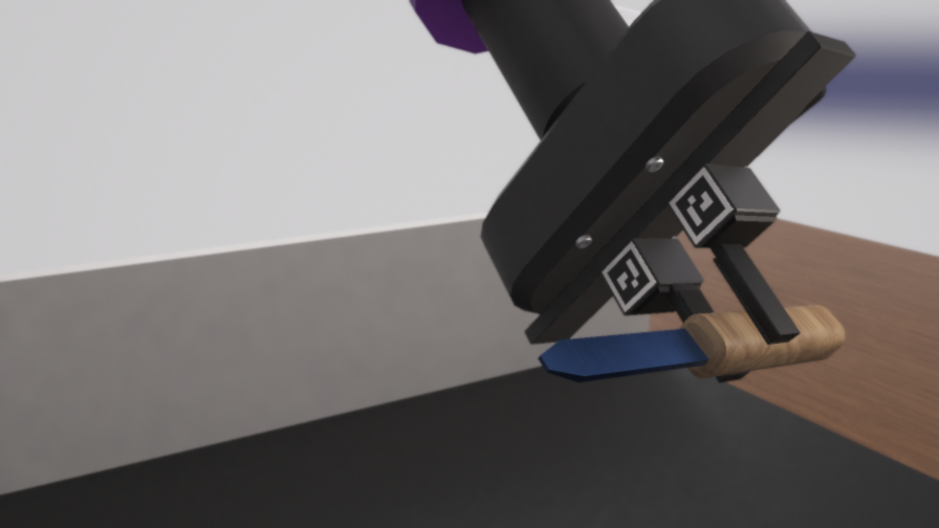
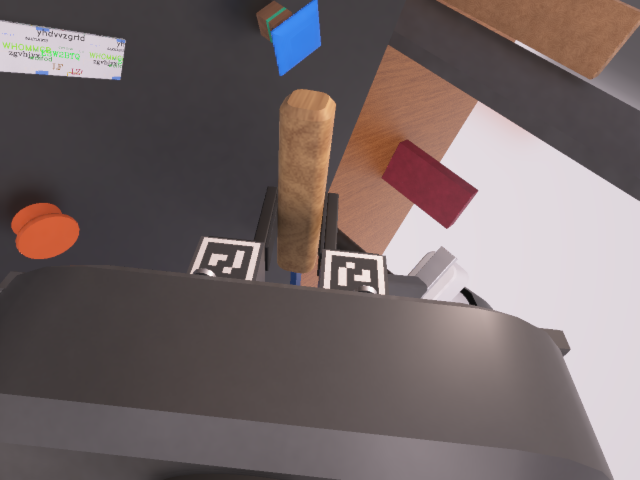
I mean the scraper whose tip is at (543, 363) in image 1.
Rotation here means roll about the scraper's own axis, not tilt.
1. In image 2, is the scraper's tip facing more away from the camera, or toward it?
away
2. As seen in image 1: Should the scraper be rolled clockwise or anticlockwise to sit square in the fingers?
clockwise
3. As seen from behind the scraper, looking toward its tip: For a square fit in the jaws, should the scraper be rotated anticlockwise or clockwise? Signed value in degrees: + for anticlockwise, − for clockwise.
8
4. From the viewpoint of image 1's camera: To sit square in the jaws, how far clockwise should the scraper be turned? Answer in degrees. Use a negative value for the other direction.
8
